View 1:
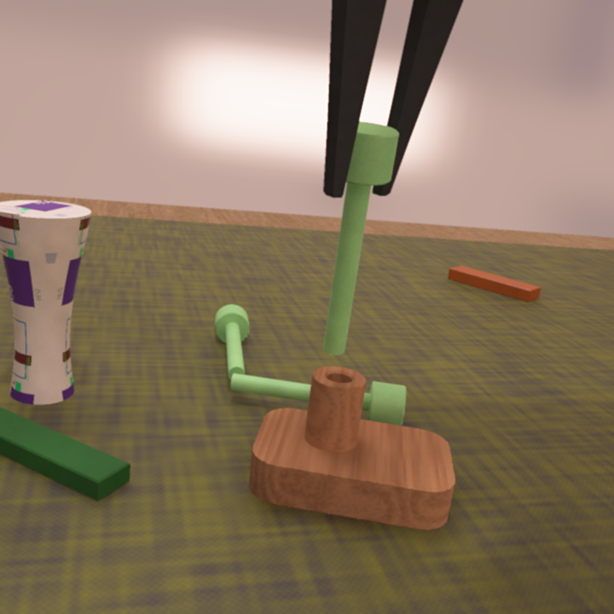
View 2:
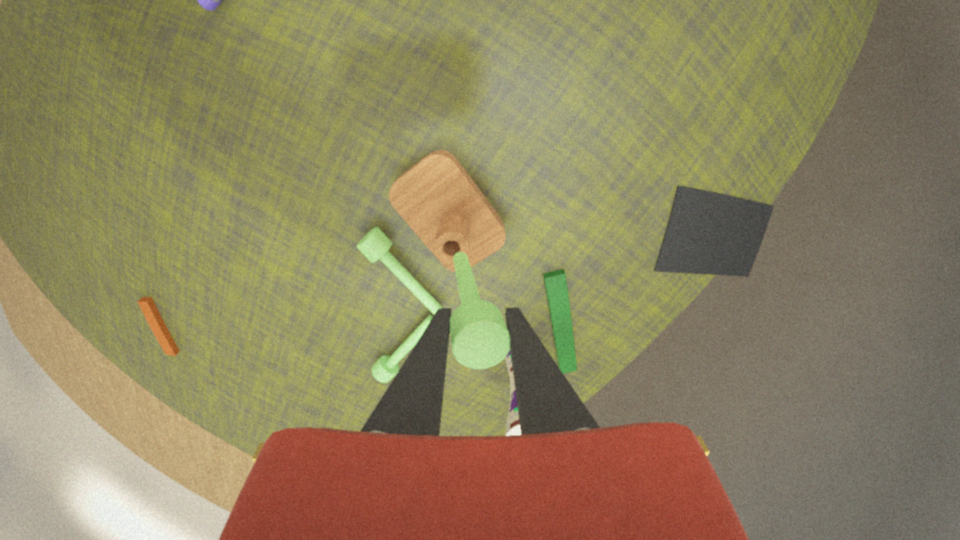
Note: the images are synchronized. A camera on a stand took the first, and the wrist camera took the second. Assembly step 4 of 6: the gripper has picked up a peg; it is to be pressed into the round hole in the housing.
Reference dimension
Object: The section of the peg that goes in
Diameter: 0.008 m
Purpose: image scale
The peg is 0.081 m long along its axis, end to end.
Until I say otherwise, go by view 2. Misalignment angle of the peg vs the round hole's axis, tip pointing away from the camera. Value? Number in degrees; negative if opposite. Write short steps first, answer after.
Tip at x=460, y=258
50 mm back along its center line: x=471, y=303
If it were straight, that would be at x=456, y=315
The difference has a component of 12.3 px nearer to the camera
At about 1.96 px/mm, that's 12.3 / 1.96 = 6.3 mm
Its rear end leans asin(6.3 / 50) = 7° that way, so its tip points further from the camera
Answer: 7

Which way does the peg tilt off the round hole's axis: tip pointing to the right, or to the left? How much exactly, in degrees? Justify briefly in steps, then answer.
Tip at x=460, y=258
50 mm back along its center line: x=471, y=303
If it were straight, that would be at x=456, y=315
The difference has a component of 13.6 px to the right
At about 2.43 px/mm, that's 13.6 / 2.43 = 5.6 mm
Its rear end leans asin(5.6 / 50) = 6° that way, so its tip points to the left
Answer: left, 6°

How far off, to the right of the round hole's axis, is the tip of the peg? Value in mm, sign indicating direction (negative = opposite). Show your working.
Tip at x=460, y=258, round hole at x=451, y=248
Gap along the axis ≈ 12.1 mm
Pushed straight in, it lands at x=461, y=248
Its miss has a component of 9.6 px to the right
Scale that way ≈ 1.76 px/mm
Offset = 9.6 / 1.76 = 5.5 mm
Answer: 5.5
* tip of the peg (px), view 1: x=333, y=349
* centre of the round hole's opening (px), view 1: x=339, y=376
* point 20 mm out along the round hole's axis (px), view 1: x=346, y=326
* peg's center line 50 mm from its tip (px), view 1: x=353, y=220
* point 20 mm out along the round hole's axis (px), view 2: x=449, y=265
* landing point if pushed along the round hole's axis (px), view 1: x=329, y=379

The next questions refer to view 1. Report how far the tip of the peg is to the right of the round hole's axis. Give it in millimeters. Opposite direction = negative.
-3.4

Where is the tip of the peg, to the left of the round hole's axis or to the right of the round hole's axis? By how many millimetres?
left, 3.4 mm
